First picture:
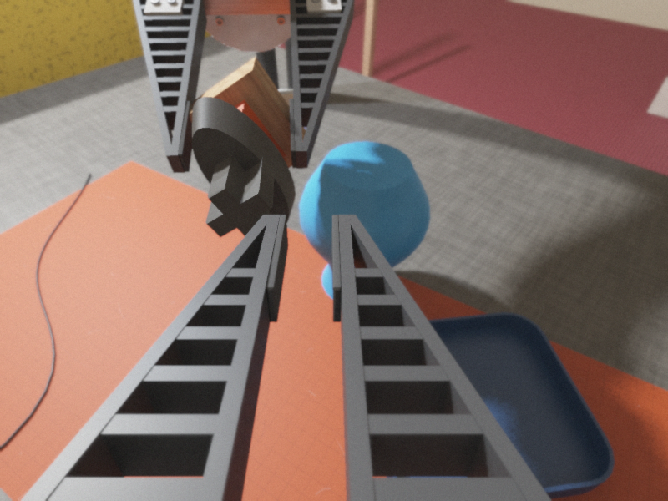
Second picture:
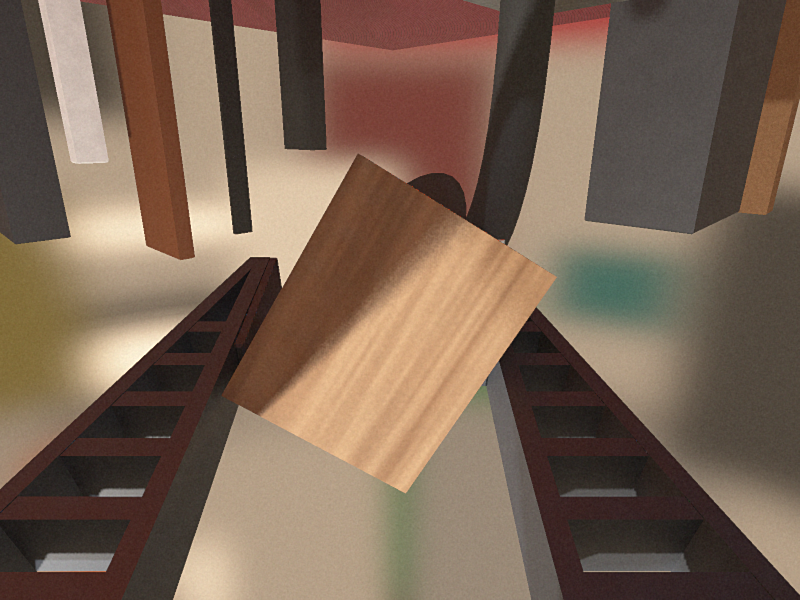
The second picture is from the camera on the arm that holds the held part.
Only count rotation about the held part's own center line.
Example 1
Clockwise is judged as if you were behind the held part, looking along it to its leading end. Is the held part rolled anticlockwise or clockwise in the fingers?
clockwise
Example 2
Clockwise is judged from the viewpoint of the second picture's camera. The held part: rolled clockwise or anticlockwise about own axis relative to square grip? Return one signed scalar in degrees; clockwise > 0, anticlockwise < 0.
31
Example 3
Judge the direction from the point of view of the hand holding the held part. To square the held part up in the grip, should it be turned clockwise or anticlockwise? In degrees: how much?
anticlockwise, 31°
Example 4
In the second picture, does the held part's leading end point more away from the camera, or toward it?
away
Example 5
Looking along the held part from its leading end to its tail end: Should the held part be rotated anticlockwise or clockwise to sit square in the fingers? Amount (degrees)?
clockwise, 31°
